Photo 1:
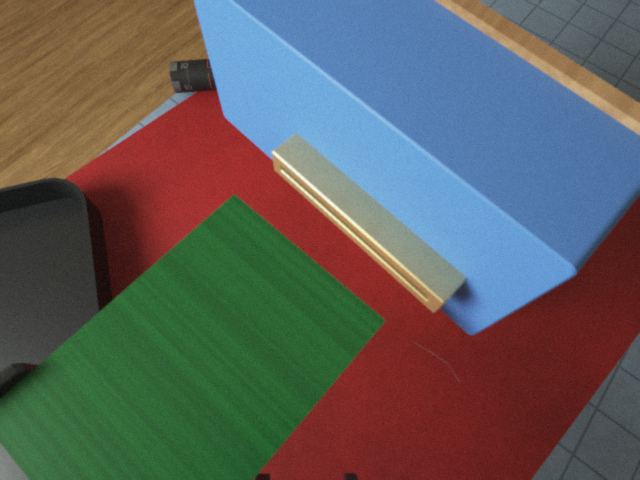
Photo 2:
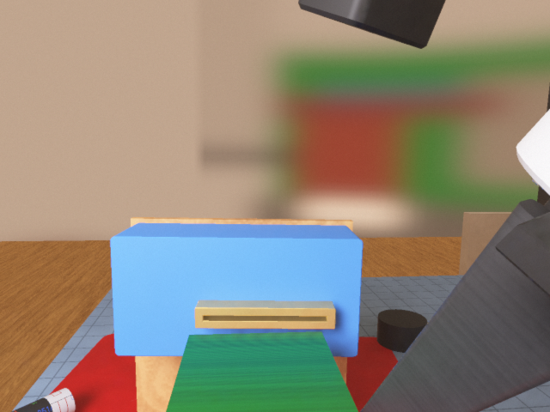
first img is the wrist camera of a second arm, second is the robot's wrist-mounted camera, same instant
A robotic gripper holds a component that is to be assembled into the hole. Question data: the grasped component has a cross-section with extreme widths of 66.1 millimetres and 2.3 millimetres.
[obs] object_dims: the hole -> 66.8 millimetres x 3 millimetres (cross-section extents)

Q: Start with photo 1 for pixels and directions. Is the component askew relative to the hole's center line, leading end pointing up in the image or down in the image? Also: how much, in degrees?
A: up, 3°
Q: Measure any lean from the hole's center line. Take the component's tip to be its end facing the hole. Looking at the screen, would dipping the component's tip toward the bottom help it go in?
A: Yes
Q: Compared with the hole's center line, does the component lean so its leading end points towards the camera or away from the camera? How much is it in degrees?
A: away, 2°
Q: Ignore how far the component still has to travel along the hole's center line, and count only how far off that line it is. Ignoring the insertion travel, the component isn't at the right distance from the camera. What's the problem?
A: It's too far from the camera.
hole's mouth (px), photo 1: [350, 229]
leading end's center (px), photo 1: [305, 254]
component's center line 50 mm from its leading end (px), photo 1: [189, 372]
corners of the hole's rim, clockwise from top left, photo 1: [280, 165], [429, 298], [426, 300], [281, 170]
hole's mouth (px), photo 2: [265, 318]
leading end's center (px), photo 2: [256, 335]
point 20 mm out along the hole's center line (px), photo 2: [265, 334]
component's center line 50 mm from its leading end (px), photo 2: [260, 389]
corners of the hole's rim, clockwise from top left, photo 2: [202, 315], [327, 316], [327, 321], [203, 320]
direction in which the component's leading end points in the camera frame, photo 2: [-0.09, -0.13, 0.99]
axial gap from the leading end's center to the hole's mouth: 16 mm
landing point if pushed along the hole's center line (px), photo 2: [257, 322]
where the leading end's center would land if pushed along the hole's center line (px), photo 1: [339, 223]
